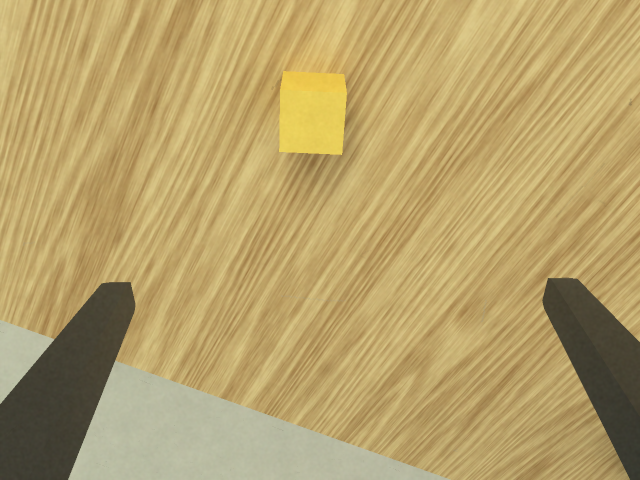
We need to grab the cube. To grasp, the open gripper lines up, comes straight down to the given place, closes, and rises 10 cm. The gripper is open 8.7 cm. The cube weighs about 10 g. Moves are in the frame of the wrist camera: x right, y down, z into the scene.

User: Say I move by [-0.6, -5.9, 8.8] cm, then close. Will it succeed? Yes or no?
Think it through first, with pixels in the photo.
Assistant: Open fingertips: [195, 110] and [433, 108]
Their height above the table: 1.0 cm
Way in: clear.
The fingers overlap it by 1.3 cm from their tips.
Width at the pads: 2.2 cm
Once gripped, the pads press on it head-on.
Weight: about 10 g
Center of mass: [312, 112], 0.1 cm horizontally from the middle of where it's gripped
The pads can hold that.
Answer: Yes
